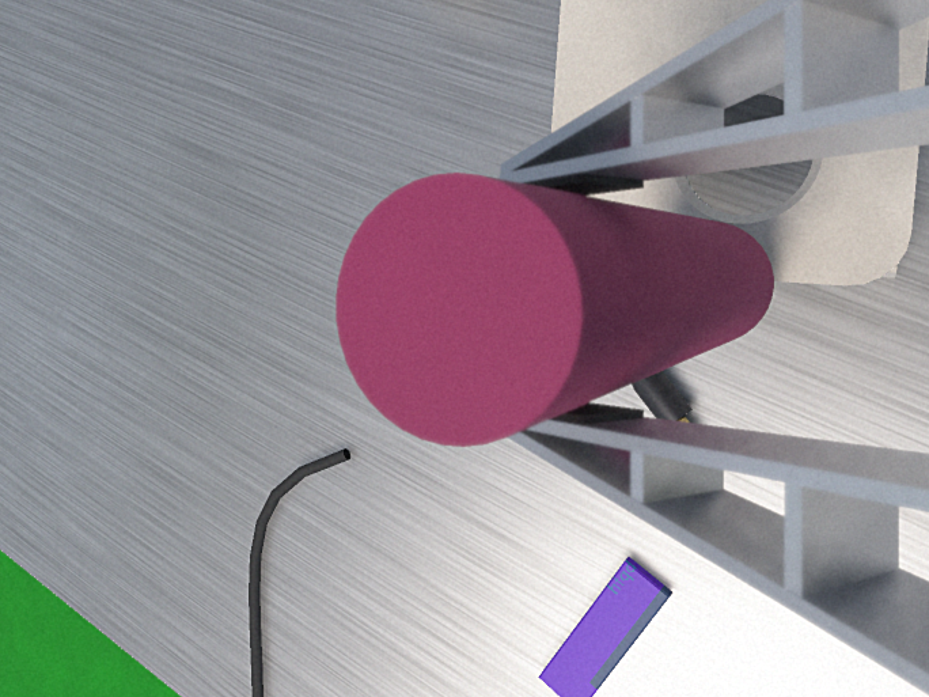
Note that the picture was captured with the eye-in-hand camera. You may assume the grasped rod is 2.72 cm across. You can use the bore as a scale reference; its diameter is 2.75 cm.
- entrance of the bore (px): (744, 152)
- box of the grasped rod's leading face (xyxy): [646, 221, 773, 344]
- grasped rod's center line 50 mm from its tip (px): (649, 289)
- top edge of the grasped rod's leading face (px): (707, 221)
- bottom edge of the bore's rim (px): (744, 214)
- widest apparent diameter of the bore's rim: 135 px
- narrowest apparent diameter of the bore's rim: 122 px
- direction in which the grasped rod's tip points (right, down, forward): [0.50, -0.04, 0.87]

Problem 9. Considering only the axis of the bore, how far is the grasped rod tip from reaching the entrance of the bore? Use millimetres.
Hard to tell from nearly end-on: about 0 to 11 mm. A look from the side would help.
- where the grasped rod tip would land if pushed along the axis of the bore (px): (710, 283)

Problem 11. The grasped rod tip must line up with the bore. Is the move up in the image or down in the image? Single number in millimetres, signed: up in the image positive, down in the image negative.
28.8

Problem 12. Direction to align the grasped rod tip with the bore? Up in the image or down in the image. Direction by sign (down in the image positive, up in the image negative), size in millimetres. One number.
-28.8

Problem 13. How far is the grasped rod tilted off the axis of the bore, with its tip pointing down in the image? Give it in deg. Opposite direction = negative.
-2

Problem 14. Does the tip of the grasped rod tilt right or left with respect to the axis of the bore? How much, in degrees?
right, 1°
